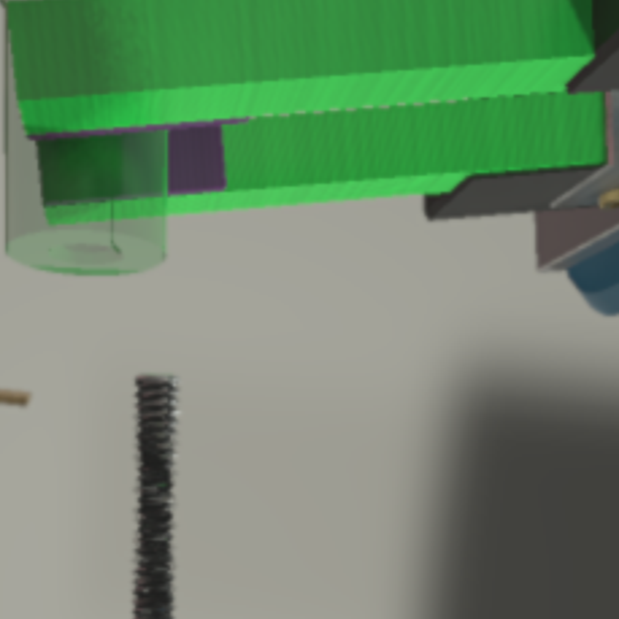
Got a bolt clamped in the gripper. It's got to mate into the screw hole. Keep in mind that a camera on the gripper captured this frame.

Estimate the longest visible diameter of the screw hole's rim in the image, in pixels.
54 px

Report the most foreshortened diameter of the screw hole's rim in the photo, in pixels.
15 px

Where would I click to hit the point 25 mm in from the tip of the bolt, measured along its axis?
[153, 576]

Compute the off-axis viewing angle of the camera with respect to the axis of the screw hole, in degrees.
74.8°

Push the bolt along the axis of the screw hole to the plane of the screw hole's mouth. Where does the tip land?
[159, 258]

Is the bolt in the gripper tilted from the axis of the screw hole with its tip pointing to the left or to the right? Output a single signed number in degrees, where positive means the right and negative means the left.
0.0

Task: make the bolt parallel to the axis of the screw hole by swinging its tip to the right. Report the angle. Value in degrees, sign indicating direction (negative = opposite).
0.0

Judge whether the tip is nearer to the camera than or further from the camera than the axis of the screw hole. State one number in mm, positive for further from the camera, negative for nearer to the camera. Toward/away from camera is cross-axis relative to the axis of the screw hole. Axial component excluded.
1

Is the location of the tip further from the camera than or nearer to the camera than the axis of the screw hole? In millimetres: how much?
further, 1 mm

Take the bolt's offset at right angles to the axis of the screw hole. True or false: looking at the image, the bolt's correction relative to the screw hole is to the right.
False

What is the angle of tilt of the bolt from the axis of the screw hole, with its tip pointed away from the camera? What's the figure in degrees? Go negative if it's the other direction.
0.0

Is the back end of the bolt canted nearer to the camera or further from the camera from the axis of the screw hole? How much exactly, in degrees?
0.0°
